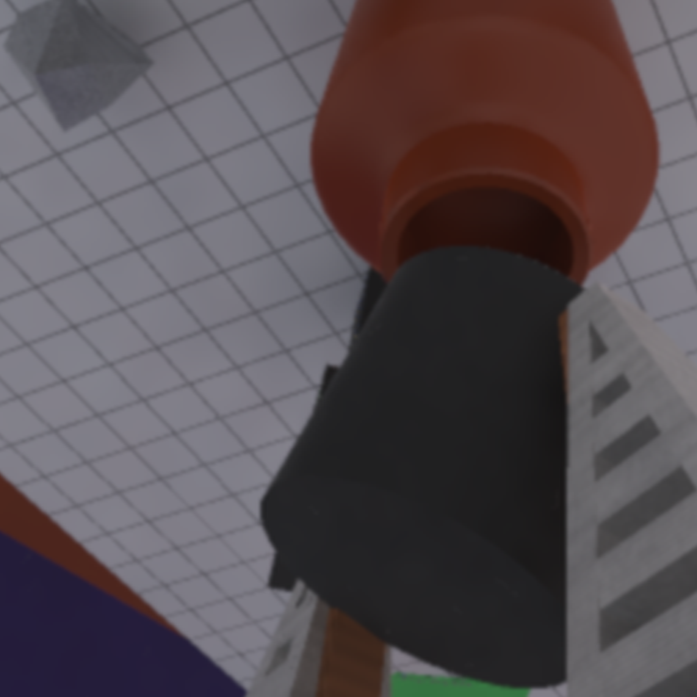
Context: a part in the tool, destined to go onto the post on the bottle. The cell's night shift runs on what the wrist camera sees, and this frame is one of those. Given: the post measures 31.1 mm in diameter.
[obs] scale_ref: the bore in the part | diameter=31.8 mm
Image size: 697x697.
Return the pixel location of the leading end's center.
(509, 345)
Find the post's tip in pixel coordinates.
(485, 258)
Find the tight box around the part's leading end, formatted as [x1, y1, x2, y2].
[387, 244, 645, 434]
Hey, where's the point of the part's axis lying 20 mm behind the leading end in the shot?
(451, 491)
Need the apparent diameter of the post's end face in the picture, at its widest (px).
207
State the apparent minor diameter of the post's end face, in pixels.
159
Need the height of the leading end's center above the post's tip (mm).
13.4
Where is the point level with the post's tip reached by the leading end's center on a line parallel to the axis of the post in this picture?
(507, 273)
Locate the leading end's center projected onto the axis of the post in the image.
(485, 330)
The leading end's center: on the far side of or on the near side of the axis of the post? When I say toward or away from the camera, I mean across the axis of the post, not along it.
far side
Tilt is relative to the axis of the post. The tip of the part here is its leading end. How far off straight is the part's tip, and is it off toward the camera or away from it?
6°, toward the camera
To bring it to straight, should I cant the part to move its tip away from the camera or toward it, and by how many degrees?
Tip away from the camera, 6°
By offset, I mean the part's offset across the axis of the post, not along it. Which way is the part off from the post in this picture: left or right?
right
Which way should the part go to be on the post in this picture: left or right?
left
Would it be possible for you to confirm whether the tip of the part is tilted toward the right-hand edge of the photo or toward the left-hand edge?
It is tilted toward the right-hand edge.
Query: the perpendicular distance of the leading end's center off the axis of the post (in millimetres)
4.2
